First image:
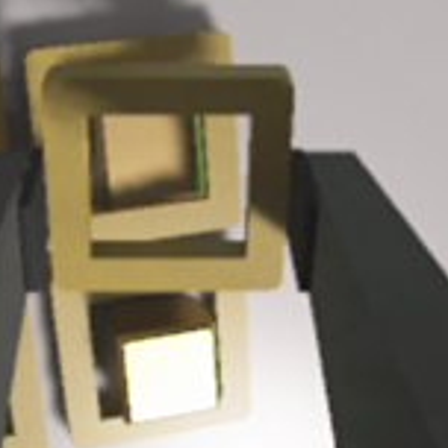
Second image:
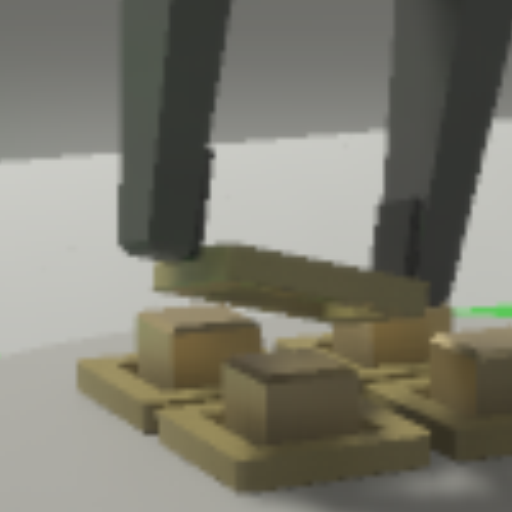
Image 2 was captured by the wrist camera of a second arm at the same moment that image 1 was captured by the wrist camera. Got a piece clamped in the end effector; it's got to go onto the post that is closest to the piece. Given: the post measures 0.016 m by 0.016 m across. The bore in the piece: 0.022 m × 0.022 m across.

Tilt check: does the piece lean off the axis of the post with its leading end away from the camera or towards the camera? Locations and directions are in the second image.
Towards
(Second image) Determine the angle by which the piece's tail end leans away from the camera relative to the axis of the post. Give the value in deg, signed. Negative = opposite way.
18
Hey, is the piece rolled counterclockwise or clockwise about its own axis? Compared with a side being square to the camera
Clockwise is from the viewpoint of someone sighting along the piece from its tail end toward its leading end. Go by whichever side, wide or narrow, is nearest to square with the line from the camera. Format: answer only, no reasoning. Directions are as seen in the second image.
Counterclockwise
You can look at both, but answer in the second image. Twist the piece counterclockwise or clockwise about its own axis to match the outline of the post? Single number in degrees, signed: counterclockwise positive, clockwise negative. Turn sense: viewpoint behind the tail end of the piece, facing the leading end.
3
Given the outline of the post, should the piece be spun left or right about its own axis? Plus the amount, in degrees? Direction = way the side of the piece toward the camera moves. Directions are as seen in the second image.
Right, 3°
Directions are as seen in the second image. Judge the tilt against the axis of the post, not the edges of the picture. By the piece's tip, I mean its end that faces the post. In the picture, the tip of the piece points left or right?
left
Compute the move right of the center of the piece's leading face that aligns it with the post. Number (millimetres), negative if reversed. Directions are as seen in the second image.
0.4
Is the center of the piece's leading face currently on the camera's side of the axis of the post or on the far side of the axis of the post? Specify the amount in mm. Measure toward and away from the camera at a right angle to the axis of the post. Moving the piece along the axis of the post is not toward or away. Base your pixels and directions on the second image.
Far side, 0.8 mm
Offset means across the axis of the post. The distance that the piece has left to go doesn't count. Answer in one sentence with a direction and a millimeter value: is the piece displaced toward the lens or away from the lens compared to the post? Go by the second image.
It is displaced 0.8 mm away from the lens.
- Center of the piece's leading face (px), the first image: (168, 172)
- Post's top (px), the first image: (152, 153)
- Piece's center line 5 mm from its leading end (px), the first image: (168, 189)
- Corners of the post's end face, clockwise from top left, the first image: (103, 114), (193, 103), (200, 191), (111, 204)
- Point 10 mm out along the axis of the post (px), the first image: (169, 167)
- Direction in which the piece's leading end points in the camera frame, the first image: [0.00, -0.49, 0.87]
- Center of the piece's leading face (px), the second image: (286, 304)
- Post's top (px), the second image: (291, 361)
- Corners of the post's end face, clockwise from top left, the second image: (232, 356), (312, 347), (350, 366), (268, 375)
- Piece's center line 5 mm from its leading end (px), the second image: (290, 272)
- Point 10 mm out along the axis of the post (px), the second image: (289, 297)
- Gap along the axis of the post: 8.7 mm
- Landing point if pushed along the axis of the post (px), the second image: (288, 359)
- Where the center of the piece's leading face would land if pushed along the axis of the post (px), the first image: (153, 159)
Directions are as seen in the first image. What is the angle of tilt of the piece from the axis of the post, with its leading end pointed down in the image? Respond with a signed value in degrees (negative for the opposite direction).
-14
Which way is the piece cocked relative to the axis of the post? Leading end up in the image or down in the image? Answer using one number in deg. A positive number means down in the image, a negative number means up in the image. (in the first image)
-14
